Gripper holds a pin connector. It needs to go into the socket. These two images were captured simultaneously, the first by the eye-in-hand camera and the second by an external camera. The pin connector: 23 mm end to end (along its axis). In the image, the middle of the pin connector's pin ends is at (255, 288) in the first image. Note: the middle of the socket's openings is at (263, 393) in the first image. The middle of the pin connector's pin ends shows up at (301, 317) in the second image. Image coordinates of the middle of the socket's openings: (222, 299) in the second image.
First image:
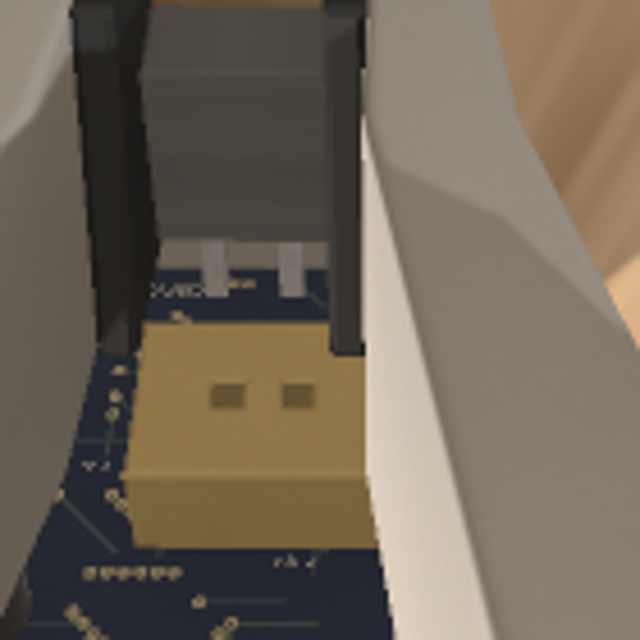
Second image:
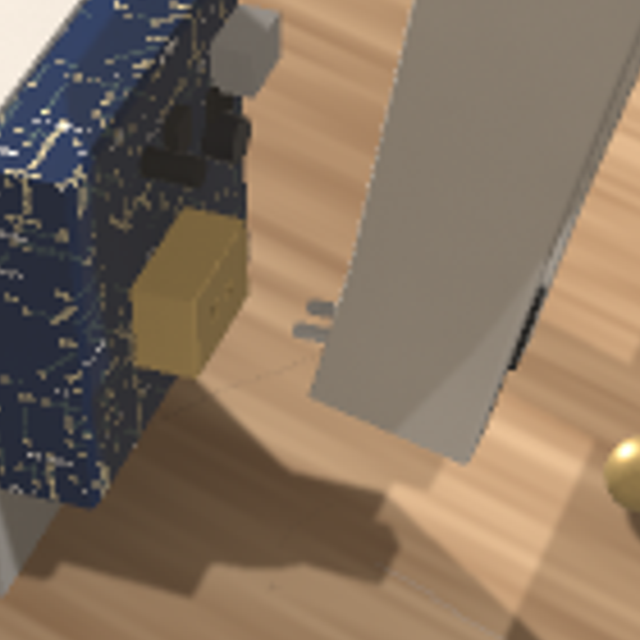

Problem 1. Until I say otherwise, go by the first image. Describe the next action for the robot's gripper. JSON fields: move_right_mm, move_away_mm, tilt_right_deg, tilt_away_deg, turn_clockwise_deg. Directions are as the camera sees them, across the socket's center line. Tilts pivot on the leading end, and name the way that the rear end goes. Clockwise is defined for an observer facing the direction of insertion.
{"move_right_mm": 0.0, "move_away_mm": -0.1, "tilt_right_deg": 0, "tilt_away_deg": 0, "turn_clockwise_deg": 0}
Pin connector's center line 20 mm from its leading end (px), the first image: (240, 77)
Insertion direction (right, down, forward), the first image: [0.00, 0.76, 0.64]
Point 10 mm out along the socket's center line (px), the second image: (292, 314)
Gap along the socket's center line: 11.4 mm
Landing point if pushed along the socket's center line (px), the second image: (222, 300)
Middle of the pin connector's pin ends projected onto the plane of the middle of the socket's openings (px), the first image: (263, 392)
